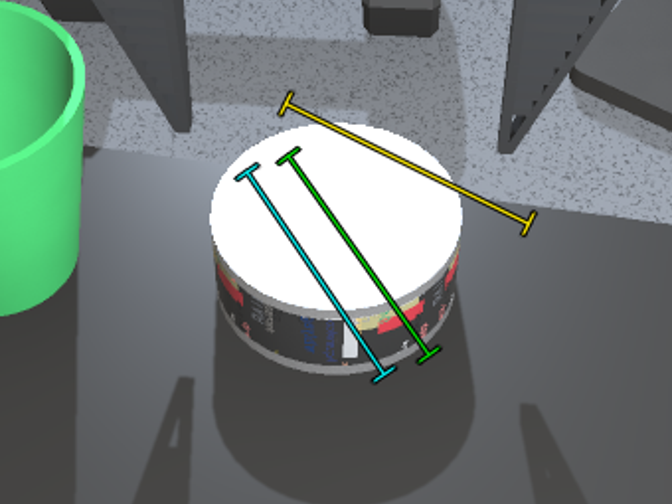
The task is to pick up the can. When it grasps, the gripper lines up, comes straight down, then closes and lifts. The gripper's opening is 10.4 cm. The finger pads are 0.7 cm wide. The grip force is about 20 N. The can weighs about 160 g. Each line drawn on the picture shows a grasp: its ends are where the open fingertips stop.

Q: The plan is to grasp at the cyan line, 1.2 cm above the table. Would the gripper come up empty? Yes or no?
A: No
